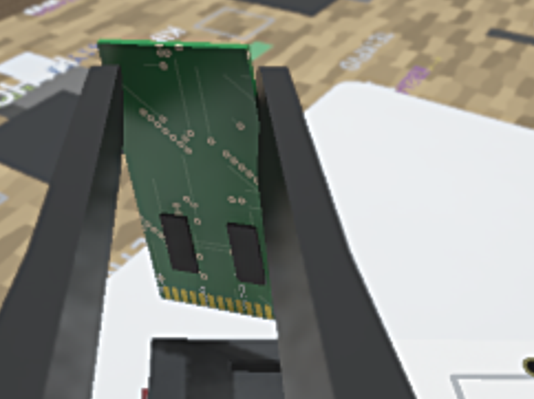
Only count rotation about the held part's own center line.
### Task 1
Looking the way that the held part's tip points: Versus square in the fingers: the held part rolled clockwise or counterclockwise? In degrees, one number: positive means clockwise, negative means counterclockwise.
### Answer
23
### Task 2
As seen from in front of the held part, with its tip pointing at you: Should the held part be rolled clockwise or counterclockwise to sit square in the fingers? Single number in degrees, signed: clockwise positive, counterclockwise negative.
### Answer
23
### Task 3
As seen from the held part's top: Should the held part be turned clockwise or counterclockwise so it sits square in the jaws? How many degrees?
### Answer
Counterclockwise, 23°
